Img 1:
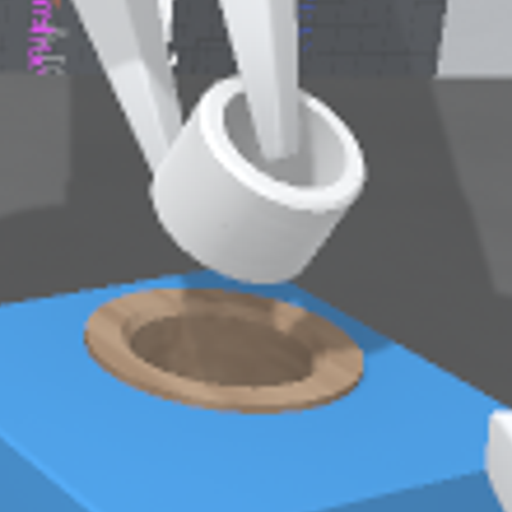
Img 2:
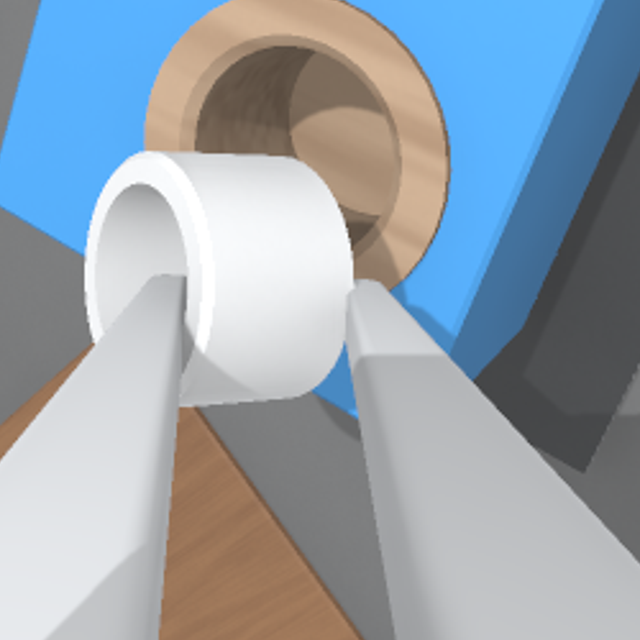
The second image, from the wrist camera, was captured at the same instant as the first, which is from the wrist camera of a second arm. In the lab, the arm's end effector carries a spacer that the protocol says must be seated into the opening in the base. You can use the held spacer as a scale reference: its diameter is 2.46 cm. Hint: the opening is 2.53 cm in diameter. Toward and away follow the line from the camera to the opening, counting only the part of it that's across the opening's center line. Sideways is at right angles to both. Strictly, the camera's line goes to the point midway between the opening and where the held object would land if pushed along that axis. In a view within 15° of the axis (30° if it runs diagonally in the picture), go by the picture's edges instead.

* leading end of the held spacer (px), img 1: (232, 215)
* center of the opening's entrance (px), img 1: (222, 342)
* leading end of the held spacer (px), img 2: (277, 275)
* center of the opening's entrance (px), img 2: (284, 157)
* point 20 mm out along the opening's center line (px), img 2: (197, 189)
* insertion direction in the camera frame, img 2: [0.53, -0.14, 0.84]
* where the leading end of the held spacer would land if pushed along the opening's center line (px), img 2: (334, 243)
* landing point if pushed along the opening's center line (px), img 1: (221, 309)
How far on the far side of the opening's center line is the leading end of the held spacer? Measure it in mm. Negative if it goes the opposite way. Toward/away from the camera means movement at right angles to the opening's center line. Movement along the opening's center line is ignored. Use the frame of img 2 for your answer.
-1.0
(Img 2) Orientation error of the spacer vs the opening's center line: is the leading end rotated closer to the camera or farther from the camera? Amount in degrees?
closer, 22.4°
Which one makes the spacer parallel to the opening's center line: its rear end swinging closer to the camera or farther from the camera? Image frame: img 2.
closer
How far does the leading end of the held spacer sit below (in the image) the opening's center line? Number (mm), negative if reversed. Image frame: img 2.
11.3
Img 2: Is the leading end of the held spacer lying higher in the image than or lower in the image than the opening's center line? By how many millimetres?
lower, 11.3 mm
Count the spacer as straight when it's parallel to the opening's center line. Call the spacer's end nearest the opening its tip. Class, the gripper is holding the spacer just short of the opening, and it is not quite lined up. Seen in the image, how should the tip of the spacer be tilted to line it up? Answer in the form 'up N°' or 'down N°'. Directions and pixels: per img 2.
up 20.3°
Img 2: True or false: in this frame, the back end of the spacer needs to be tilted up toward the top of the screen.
False
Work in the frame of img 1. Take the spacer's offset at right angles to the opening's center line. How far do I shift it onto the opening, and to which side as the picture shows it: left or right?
0.8 mm to the right
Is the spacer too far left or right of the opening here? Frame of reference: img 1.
left
